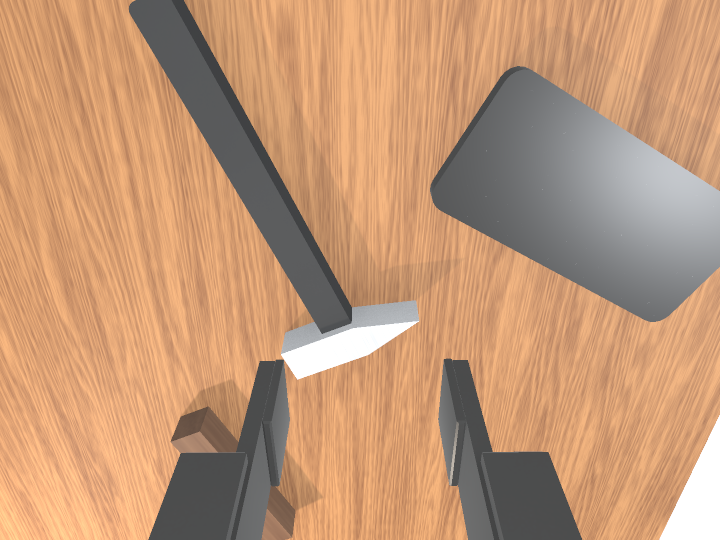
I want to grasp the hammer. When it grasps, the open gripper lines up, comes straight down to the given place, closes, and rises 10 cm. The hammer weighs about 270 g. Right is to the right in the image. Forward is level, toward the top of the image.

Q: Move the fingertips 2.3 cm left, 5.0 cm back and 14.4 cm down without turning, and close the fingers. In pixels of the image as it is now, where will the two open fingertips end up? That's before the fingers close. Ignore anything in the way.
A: [283, 280] and [360, 280]

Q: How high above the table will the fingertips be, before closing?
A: 0.7 cm

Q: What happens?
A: It's held firmly, and lifts cleanly.

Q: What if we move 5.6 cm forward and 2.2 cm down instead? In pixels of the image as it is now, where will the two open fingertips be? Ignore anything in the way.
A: [282, 177] and [446, 176]

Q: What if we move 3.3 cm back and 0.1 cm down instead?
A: [294, 465] and [432, 464]

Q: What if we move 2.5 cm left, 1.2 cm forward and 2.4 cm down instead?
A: [215, 307] and [354, 307]

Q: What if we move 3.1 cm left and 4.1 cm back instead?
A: [202, 484] and [337, 484]

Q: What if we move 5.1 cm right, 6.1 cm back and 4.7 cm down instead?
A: [430, 420] and [534, 420]

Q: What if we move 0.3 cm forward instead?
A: [286, 382] and [441, 381]
